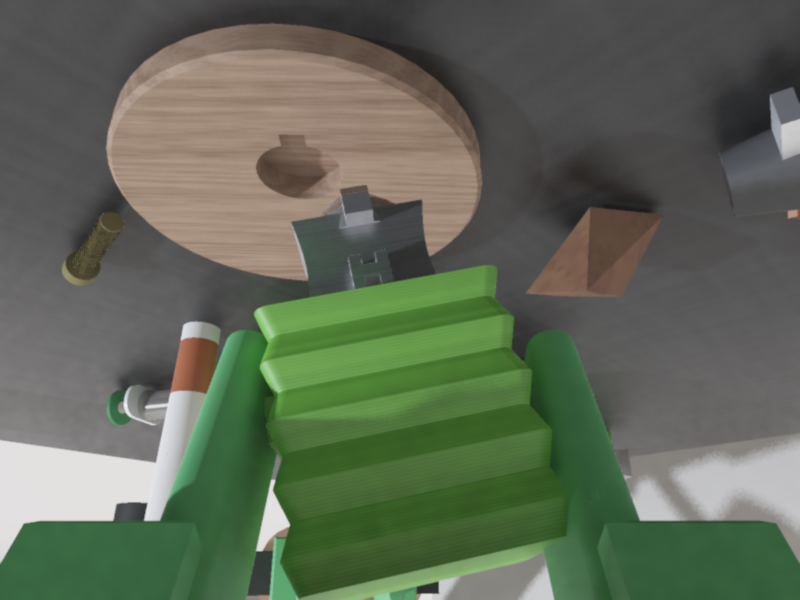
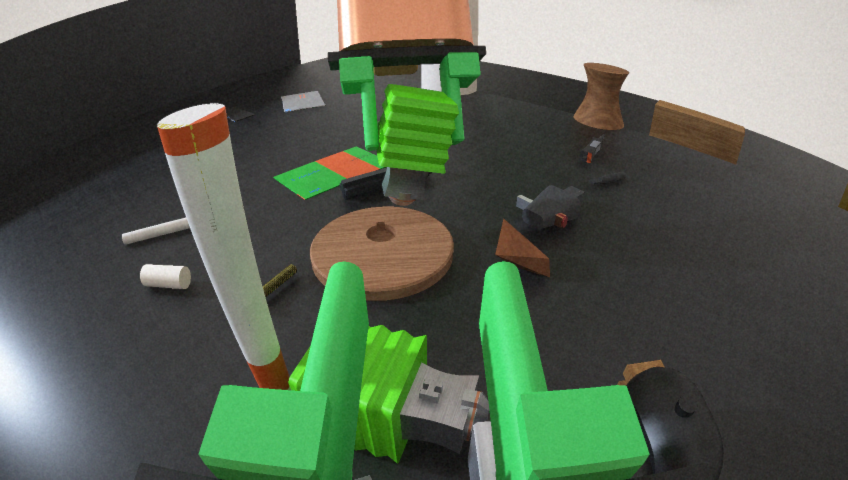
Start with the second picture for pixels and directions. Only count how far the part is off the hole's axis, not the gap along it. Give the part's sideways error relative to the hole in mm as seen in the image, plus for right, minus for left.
+12.7 mm
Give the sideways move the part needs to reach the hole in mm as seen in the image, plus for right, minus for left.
-12.7 mm
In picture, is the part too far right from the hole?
Yes
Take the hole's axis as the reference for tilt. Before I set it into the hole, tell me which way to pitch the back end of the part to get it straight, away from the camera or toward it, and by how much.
Toward the camera by 4°
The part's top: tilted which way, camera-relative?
Away from the camera.
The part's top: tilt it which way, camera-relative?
Toward the camera.
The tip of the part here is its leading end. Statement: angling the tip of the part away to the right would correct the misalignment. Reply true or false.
true
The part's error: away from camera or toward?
Away from the camera.
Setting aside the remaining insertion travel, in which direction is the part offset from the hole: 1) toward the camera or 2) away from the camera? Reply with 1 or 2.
2
